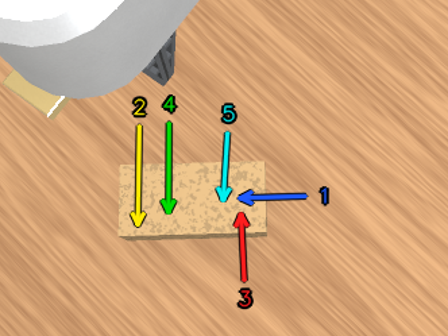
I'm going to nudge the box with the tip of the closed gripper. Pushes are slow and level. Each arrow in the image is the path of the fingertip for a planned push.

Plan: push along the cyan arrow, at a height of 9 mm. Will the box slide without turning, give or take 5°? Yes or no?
No
